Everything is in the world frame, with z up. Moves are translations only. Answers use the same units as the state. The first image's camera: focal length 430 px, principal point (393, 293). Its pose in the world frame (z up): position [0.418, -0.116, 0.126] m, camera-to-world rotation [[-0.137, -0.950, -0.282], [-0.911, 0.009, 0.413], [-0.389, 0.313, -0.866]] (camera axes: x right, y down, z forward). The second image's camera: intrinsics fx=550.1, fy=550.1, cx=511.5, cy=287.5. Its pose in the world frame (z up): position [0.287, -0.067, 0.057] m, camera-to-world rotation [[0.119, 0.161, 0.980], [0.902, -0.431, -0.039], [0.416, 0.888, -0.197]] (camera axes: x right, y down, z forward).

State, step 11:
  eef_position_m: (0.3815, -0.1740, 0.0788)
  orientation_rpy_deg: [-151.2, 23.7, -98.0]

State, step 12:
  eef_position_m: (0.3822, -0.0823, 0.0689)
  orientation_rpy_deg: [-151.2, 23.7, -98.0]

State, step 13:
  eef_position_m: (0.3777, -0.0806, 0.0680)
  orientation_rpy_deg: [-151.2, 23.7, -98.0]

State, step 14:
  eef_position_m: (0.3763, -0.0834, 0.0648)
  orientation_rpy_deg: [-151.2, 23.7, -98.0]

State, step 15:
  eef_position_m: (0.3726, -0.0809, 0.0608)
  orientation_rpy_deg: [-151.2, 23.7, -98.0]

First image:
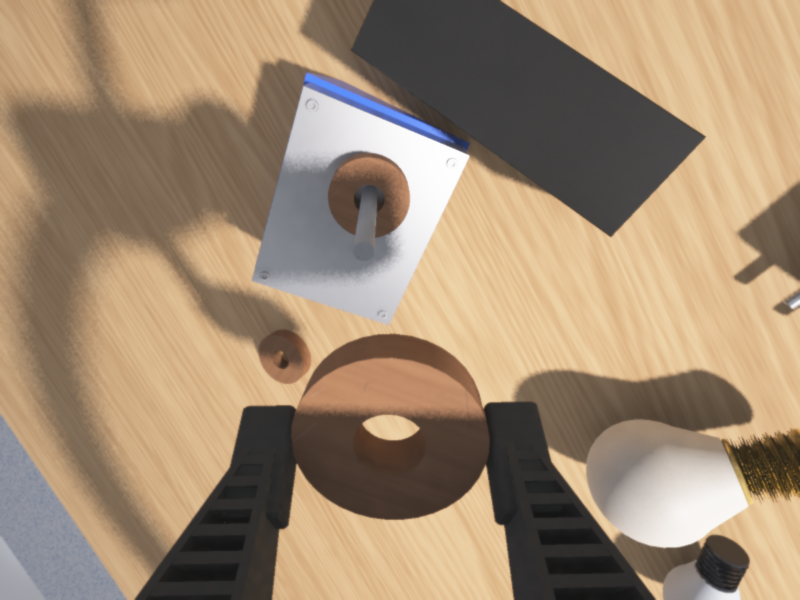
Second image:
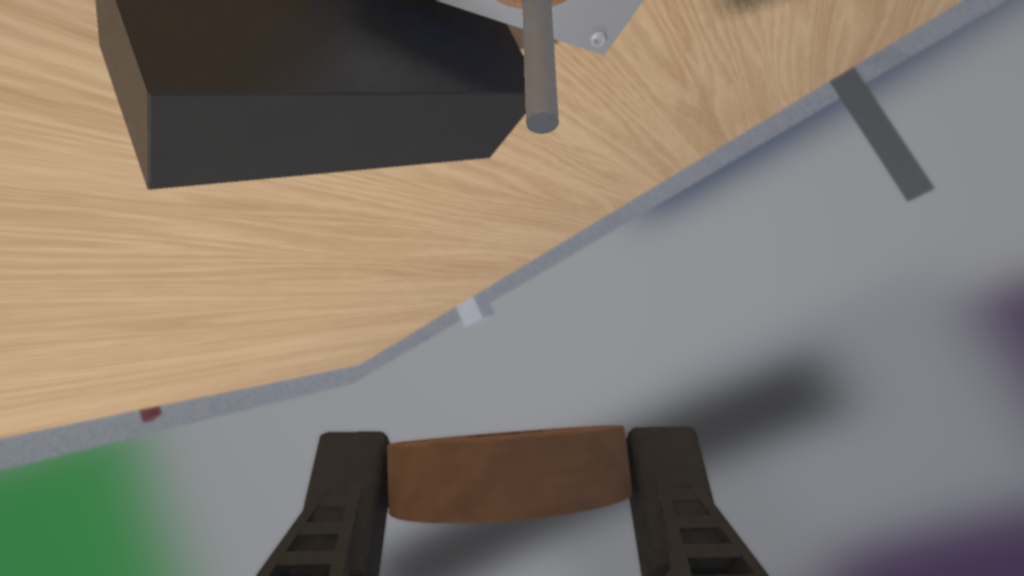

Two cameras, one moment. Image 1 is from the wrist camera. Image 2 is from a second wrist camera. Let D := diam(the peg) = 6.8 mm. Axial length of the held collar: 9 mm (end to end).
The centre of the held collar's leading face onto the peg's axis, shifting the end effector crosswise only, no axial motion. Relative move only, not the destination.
(0.0071, 0.0061, 0.0043)

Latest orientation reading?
[-151.2, 23.7, -98.0]

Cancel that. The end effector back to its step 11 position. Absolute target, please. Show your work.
Now at (0.3726, -0.0809, 0.0608)
Move by (0.0089, -0.0931, 0.0180)
x: 0.3726 + 0.0089 = 0.3815
y: -0.0809 - 0.0931 = -0.1740
z: 0.0608 + 0.0180 = 0.0788
Final answer: (0.3815, -0.1740, 0.0788)
